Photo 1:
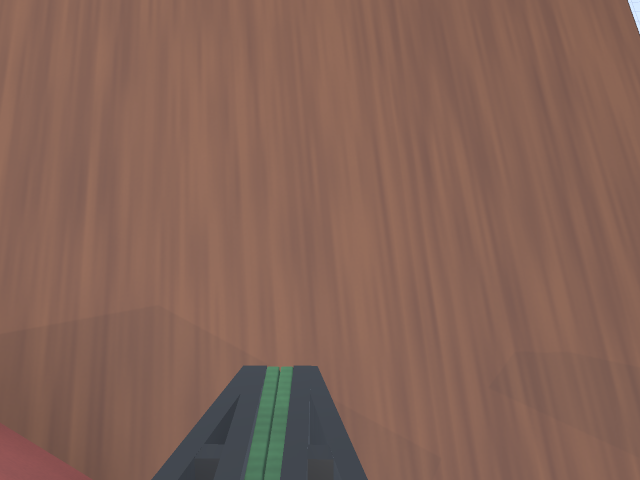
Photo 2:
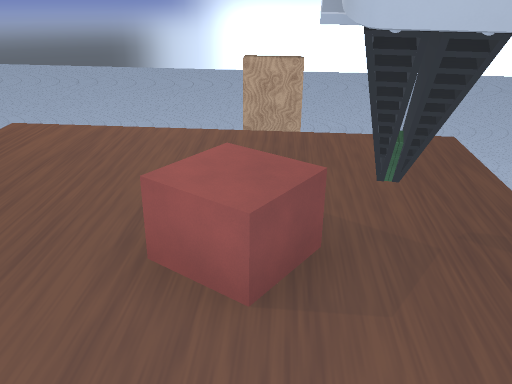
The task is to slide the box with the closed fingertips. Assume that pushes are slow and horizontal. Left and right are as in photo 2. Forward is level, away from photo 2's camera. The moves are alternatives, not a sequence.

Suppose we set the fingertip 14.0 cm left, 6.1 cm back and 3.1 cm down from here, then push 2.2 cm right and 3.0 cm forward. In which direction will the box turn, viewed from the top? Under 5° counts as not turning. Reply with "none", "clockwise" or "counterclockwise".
clockwise

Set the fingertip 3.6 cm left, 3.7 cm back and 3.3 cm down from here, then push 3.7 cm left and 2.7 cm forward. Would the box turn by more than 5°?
Yes.

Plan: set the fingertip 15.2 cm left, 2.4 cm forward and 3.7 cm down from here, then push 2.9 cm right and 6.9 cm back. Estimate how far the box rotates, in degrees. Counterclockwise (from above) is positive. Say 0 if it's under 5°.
46

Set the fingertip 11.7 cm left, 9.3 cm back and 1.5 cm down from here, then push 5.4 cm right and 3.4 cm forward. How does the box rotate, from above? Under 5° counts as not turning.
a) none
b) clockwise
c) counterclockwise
c

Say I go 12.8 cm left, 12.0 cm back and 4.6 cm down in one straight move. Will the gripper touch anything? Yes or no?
Yes

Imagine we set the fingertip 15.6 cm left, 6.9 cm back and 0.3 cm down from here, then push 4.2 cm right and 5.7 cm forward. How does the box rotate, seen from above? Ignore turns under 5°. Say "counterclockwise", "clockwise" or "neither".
clockwise

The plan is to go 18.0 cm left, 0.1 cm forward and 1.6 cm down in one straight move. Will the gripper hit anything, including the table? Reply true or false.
true
